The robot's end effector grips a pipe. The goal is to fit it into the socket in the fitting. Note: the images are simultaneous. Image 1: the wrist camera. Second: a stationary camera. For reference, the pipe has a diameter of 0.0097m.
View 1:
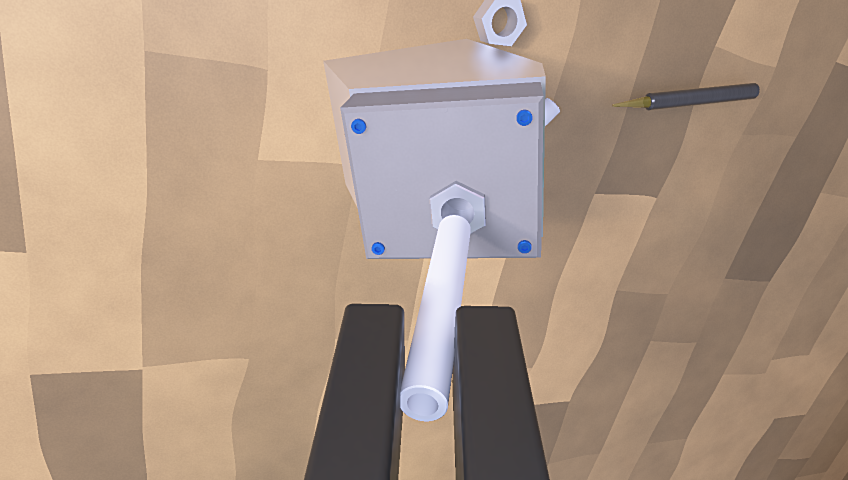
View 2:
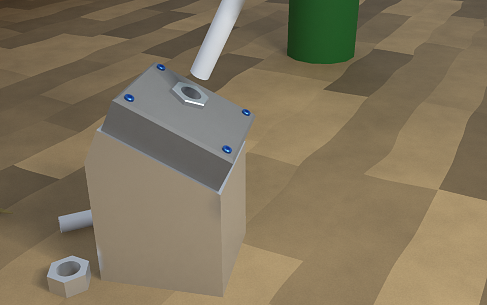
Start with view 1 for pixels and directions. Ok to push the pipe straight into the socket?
Yes. It's lined up and straight, so slide it straight in.
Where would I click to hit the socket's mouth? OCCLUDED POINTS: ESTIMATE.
(457, 213)
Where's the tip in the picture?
(454, 229)
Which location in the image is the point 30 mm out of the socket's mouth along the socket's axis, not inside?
(448, 263)
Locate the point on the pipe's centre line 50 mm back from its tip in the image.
(434, 338)
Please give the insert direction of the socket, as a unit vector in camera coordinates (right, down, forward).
[0.14, -0.50, 0.86]
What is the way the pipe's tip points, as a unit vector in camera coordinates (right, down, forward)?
[0.14, -0.50, 0.85]
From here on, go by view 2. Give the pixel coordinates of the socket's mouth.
(191, 92)
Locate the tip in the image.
(199, 74)
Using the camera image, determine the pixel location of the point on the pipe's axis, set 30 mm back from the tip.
(224, 19)
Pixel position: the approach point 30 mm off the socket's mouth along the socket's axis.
(215, 40)
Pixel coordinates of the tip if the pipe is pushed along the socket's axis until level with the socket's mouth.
(191, 92)
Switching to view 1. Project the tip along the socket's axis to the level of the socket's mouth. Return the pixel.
(457, 212)
